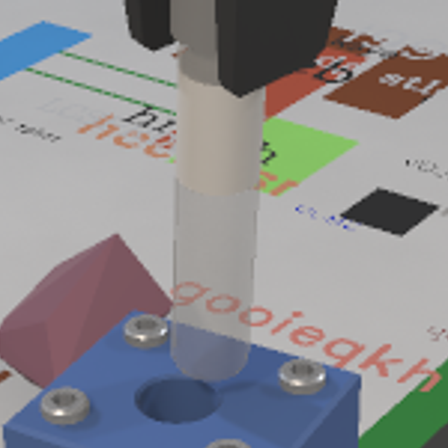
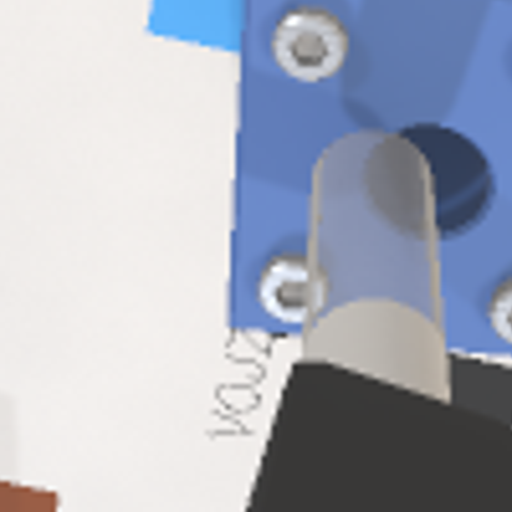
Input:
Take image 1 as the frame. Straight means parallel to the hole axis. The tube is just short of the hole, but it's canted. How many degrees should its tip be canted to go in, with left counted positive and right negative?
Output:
-3°
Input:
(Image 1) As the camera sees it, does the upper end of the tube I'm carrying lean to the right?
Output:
Yes
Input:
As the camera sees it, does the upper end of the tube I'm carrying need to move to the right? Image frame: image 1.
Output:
No
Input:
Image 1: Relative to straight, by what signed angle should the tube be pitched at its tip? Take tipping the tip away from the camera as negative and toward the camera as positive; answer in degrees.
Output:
+6°
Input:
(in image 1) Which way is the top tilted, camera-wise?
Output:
Toward the camera.
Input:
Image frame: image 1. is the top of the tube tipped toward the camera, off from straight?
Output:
yes
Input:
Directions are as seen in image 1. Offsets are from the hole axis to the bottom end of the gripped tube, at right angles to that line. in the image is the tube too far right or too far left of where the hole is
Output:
too far right
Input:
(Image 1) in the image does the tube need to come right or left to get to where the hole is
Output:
left
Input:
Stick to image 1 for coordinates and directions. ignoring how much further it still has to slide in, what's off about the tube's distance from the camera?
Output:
it's too far
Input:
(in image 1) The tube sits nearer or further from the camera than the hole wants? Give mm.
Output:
Further, 3 mm.
